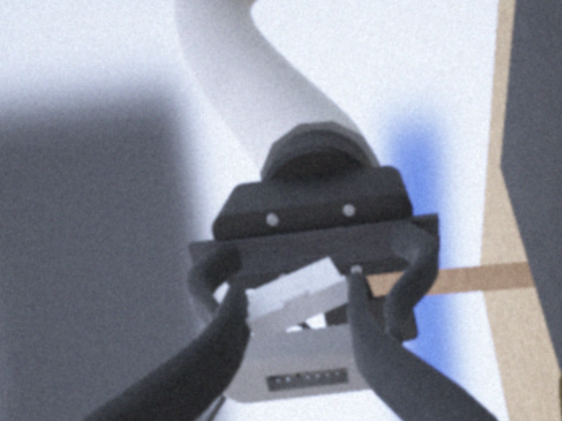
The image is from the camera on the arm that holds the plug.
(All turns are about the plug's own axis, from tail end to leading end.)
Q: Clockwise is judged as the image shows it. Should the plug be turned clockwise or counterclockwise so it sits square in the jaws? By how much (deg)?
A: clockwise, 13°
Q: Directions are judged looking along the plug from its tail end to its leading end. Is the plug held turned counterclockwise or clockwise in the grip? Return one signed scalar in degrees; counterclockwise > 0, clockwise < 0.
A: 13
